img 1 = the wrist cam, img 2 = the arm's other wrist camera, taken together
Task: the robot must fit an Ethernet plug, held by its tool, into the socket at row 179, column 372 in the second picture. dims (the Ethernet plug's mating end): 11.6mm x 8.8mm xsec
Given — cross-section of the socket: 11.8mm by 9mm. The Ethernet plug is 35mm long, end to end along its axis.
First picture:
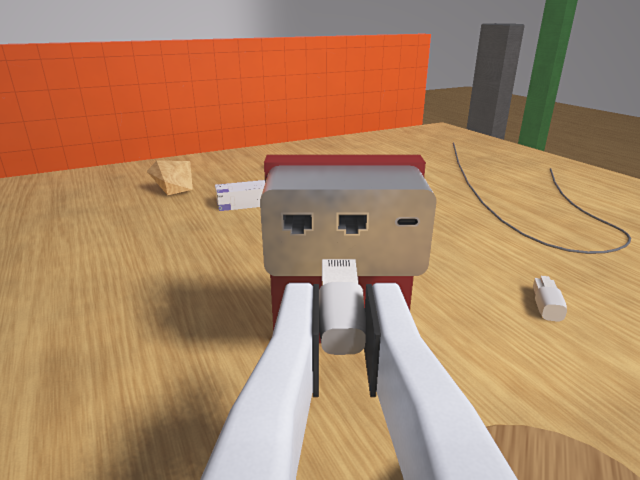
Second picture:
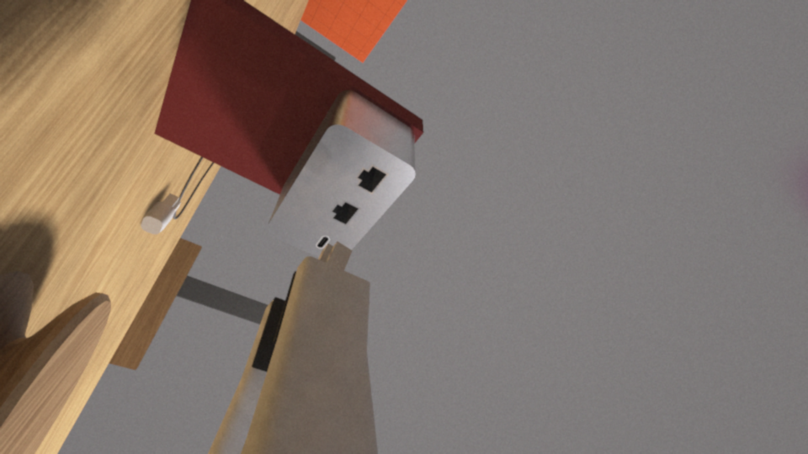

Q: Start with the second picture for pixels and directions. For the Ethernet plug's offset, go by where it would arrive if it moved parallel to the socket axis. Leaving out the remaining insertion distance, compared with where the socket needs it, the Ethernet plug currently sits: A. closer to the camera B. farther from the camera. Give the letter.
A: B
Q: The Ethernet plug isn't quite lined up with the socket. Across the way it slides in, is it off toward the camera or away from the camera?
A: away
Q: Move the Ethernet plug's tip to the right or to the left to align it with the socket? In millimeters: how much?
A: right, 9 mm
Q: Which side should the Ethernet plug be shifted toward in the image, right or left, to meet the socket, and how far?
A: Right, 9 mm
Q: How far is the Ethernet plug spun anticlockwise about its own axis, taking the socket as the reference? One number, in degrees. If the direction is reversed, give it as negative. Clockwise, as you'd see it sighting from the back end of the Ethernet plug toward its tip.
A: 0
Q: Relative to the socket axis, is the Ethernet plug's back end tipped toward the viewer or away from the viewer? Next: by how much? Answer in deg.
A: toward, 4°
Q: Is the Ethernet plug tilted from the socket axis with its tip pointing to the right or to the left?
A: right
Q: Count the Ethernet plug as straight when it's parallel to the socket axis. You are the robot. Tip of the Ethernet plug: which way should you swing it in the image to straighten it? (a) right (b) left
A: b
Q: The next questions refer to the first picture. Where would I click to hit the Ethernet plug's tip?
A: [338, 266]
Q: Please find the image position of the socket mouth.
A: [297, 221]
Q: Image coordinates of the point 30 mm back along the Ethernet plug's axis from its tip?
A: [342, 330]
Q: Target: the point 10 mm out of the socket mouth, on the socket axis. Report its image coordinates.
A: [296, 232]
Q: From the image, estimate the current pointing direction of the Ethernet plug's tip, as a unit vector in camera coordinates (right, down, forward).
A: [-0.01, -0.60, 0.80]
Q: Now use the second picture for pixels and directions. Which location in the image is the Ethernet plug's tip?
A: [337, 254]
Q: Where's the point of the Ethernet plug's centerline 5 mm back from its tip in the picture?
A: [333, 262]
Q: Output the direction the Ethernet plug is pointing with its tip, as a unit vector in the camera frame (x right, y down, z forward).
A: [0.16, -0.60, 0.78]
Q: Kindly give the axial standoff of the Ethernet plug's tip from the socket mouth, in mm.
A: 32 mm
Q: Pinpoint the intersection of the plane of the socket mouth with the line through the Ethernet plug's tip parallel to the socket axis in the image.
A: [347, 200]
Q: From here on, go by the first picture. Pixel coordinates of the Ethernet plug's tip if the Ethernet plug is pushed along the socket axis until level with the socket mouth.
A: [335, 228]
